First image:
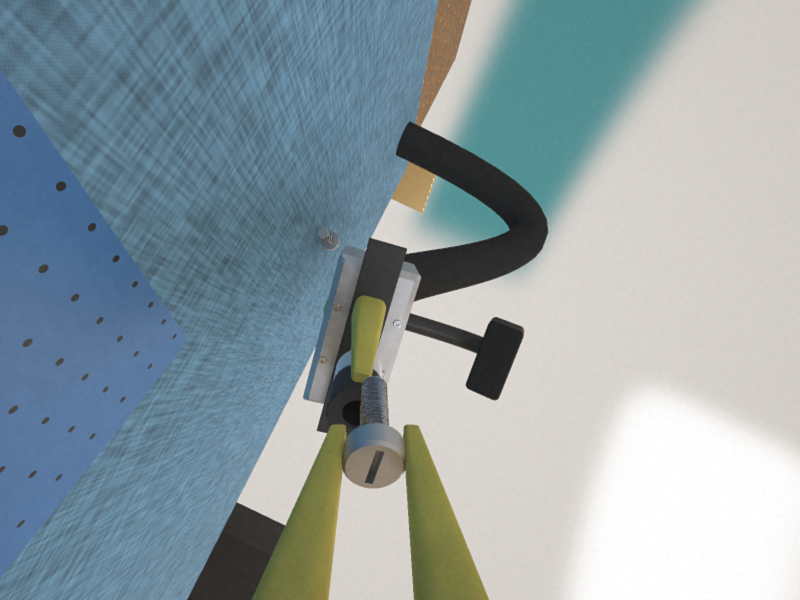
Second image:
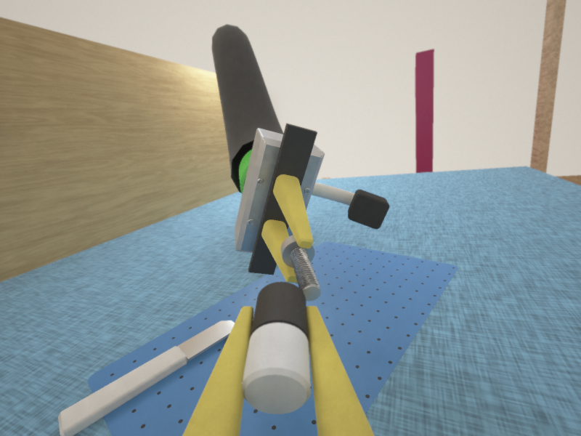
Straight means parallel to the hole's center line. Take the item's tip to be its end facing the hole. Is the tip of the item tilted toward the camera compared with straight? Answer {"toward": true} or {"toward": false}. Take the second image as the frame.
{"toward": false}
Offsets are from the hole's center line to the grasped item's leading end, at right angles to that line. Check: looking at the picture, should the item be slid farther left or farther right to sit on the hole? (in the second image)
Farther left
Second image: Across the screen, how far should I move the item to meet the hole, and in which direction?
14.1 mm to the left
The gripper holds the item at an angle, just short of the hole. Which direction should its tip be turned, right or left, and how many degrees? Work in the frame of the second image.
Left, 10.2 degrees
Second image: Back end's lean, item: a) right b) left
b
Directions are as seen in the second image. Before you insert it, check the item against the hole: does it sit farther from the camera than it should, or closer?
Closer
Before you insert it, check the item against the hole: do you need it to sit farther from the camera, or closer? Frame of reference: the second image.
Farther
